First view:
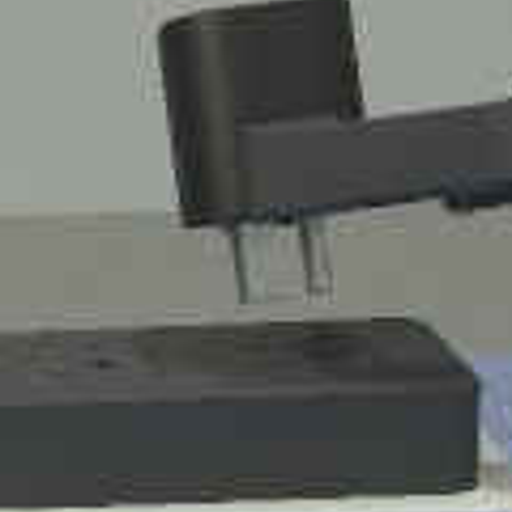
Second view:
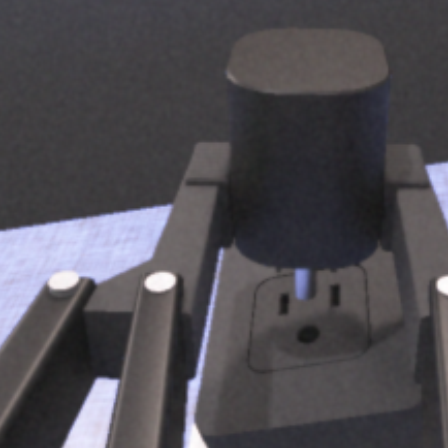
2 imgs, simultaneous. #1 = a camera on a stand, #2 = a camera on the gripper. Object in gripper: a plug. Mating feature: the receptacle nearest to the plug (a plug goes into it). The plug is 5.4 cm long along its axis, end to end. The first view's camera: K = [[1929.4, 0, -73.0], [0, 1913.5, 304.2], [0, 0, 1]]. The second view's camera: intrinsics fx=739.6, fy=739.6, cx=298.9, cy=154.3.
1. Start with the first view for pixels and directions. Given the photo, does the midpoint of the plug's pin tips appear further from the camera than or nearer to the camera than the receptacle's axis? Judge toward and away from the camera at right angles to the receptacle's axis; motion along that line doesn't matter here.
Further
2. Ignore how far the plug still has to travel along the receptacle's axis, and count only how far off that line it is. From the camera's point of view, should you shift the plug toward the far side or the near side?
The near side
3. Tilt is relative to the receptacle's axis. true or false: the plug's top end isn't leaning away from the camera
false
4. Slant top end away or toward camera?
toward
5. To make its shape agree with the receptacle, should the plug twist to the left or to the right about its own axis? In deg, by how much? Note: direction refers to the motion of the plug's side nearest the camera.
Left, 1°
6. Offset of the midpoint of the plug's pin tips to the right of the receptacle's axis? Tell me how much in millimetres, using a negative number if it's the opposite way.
-0.7
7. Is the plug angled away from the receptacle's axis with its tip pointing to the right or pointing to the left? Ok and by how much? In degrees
Right, 8°
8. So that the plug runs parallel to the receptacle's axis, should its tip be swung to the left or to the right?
Left
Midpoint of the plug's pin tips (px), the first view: (288, 297)
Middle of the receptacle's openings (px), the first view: (291, 356)
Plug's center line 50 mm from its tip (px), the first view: (253, 34)
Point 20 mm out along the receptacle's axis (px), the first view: (292, 252)
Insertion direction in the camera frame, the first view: [0.04, 0.97, 0.24]
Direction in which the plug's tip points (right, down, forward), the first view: [0.13, 0.99, -0.01]
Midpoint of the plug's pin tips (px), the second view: (306, 278)
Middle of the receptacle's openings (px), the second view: (309, 314)
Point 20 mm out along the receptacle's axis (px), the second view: (287, 251)
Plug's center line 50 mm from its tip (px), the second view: (308, 74)
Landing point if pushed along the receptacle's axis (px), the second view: (317, 312)
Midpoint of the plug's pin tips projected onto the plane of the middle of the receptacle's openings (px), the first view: (288, 353)
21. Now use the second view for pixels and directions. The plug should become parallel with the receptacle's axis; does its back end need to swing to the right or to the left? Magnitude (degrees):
Left, 15°
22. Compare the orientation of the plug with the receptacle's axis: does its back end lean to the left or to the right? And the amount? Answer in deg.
Right, 15°
